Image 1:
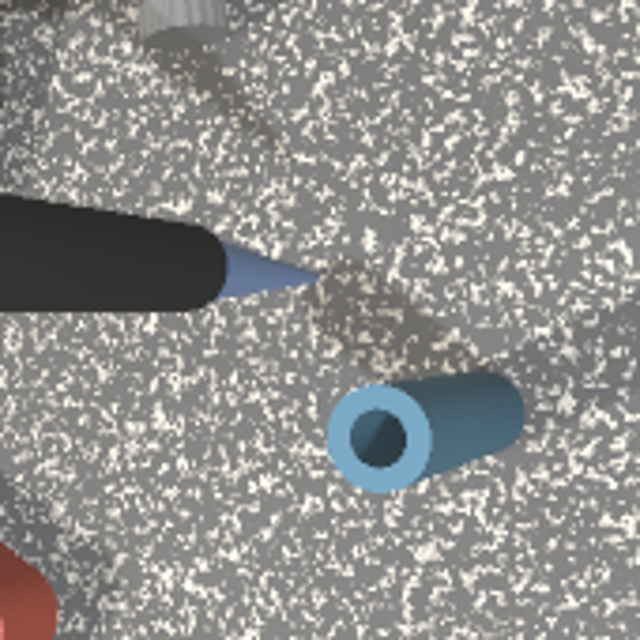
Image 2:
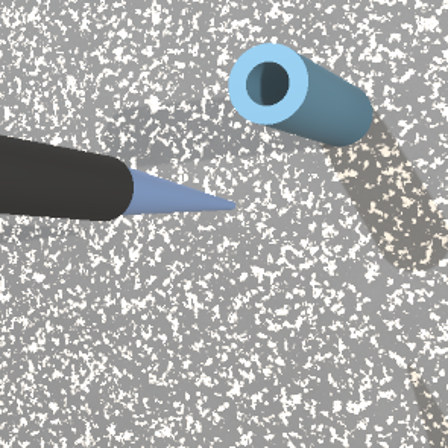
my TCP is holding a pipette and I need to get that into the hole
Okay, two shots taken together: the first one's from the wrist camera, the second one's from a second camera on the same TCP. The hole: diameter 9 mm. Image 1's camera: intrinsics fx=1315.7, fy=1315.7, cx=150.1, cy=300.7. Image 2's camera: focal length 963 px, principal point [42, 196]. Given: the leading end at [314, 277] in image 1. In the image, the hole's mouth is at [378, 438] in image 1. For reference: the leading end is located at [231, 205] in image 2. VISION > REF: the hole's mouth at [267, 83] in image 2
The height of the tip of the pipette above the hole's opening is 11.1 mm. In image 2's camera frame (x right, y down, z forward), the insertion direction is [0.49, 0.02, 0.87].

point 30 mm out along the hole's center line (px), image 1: [306, 456]
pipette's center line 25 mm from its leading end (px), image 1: [258, 273]
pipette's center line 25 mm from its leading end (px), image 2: [176, 198]
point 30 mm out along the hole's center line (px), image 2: [217, 62]
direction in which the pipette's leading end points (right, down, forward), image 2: [0.55, 0.06, 0.83]
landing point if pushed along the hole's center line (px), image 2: [249, 206]
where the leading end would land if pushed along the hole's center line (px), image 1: [339, 279]

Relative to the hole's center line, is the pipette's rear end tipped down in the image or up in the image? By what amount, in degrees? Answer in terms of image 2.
1.1° up

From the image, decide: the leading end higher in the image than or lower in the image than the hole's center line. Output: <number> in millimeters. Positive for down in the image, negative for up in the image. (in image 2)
+25

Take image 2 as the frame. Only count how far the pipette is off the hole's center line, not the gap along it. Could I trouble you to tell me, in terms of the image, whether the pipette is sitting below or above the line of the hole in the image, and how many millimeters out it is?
Below, 25 mm

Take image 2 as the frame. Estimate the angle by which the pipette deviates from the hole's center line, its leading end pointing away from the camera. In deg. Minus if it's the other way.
-4.1

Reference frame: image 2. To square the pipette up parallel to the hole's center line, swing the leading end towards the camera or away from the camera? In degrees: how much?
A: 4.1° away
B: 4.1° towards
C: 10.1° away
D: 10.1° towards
A
